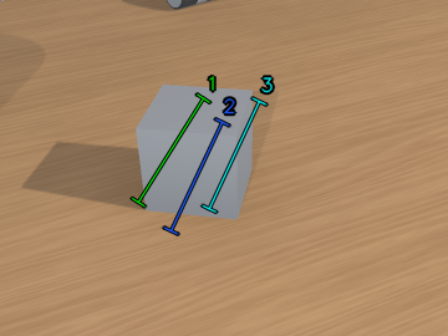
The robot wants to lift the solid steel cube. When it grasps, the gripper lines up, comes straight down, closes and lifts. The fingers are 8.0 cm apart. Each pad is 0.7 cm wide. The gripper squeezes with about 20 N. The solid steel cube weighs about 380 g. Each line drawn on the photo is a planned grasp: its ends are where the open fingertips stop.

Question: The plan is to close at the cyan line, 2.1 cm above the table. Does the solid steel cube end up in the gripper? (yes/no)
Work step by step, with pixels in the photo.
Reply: Open fingertips: [209, 208] and [259, 101]
Way in: clear.
The fingers overlap it by 1.5 cm from their tips.
Width at the pads: 3.6 cm
Once gripped, the pads press on it head-on.
Weight: about 380 g
Center of mass: [199, 150], 1.7 cm horizontally from the middle of where it's gripped
The pads can hold that.
Answer: yes
